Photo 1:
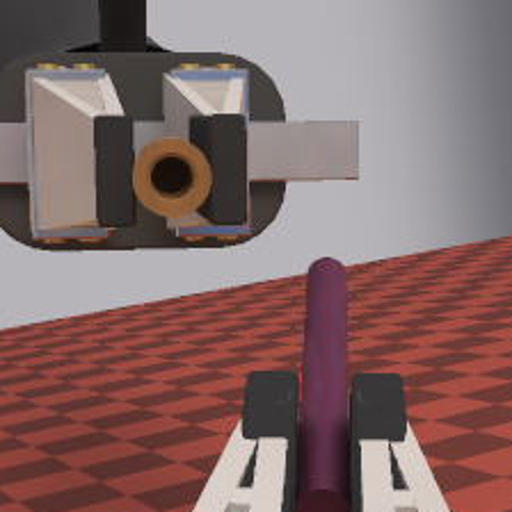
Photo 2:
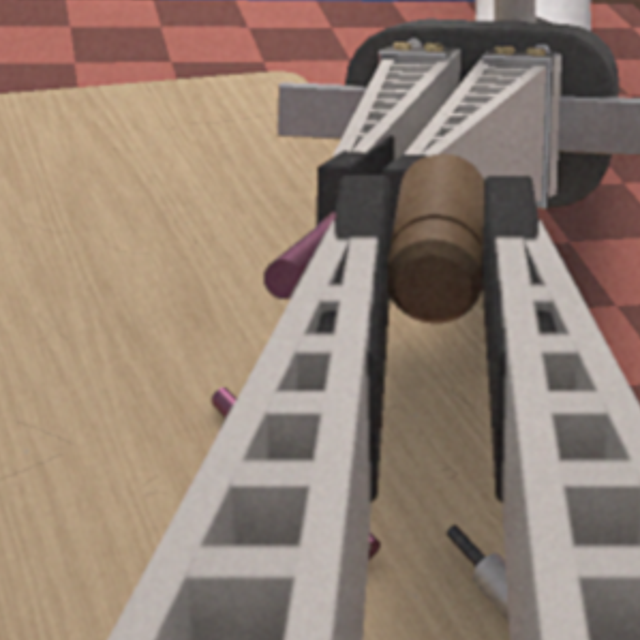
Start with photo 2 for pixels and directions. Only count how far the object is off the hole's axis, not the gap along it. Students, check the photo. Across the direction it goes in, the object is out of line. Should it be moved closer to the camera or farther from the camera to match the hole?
Closer

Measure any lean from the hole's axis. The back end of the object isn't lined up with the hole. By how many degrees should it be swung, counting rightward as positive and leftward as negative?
-10.5°

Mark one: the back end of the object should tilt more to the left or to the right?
left

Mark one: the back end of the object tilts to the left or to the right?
right

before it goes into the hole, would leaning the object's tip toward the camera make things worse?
yes

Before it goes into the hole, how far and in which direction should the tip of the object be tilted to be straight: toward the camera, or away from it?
13.3° away from the camera

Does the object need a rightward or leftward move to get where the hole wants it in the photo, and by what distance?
Rightward, 18.1 mm

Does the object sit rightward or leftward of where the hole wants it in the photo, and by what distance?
Leftward, 18.1 mm
